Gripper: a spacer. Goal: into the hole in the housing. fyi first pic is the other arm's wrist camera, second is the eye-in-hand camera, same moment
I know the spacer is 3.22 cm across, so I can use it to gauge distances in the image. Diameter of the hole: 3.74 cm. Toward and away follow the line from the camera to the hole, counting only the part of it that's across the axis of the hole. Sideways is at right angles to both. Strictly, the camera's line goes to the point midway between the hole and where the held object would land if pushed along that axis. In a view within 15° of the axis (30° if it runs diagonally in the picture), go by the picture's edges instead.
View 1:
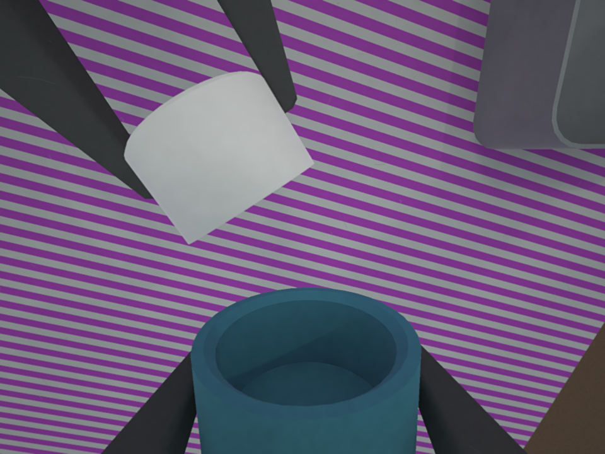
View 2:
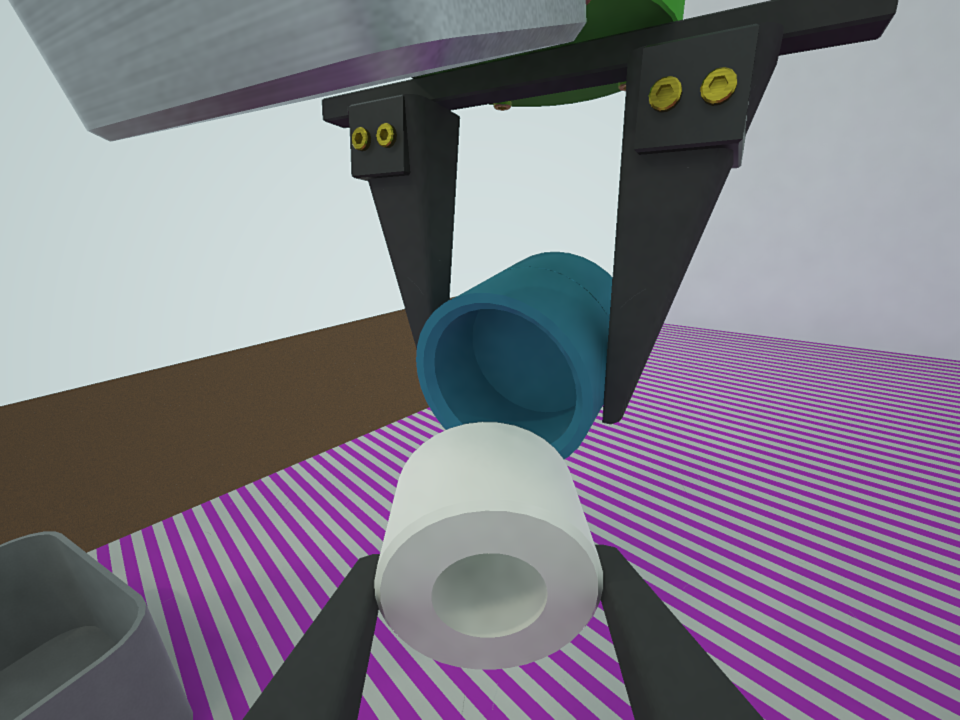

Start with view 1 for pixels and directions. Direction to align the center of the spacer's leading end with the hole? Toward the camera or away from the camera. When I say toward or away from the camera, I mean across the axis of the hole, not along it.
Toward

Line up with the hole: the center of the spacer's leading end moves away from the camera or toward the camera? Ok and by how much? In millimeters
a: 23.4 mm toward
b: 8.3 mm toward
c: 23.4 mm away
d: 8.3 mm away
b
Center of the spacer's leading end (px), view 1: [252, 202]
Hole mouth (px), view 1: [305, 328]
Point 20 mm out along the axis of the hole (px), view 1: [302, 237]
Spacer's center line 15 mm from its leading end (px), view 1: [213, 142]
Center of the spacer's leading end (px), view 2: [485, 499]
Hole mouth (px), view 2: [496, 387]
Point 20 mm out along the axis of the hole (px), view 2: [449, 433]
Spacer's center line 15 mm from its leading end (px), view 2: [488, 565]
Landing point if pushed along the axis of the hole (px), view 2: [540, 423]
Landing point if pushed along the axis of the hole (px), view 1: [259, 313]
